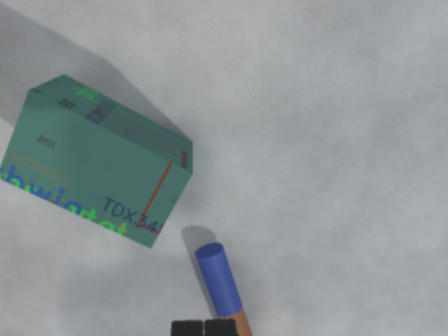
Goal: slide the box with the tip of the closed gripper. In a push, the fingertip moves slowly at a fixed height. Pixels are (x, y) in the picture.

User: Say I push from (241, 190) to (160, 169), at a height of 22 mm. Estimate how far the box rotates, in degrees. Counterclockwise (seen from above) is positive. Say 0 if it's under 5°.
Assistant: 0
